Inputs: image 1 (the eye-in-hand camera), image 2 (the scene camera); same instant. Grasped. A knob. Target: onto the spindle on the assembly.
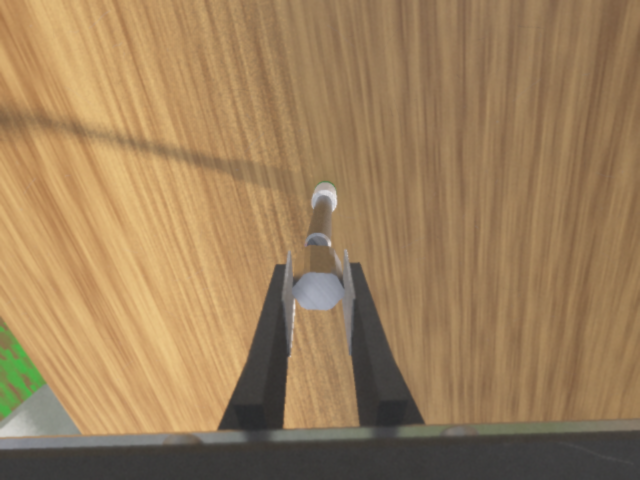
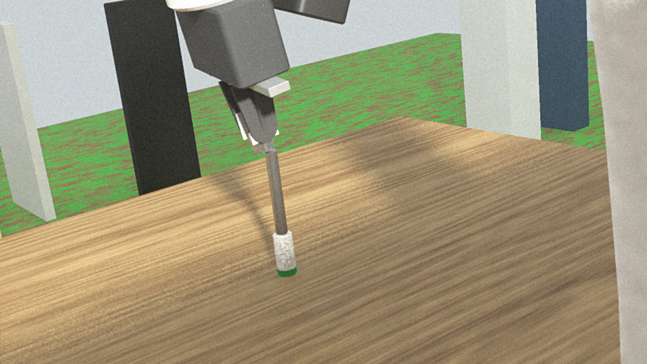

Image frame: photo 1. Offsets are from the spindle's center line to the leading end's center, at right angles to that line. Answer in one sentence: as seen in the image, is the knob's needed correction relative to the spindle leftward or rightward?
Its needed correction is leftward.

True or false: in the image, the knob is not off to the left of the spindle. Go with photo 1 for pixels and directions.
True

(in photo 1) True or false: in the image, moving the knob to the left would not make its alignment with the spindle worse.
True

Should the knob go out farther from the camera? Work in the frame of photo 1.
No

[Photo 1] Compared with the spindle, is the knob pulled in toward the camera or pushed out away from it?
Pushed out

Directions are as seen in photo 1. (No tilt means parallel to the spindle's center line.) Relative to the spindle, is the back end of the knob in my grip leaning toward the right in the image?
Yes

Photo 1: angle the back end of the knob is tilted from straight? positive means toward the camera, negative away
-10°
